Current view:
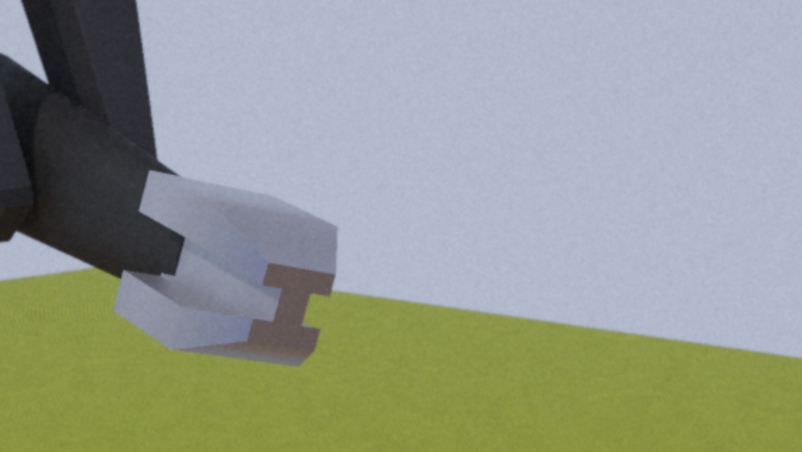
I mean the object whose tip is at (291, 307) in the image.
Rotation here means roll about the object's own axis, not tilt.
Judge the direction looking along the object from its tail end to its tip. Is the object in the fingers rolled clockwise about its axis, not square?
No
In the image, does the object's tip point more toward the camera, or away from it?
Toward
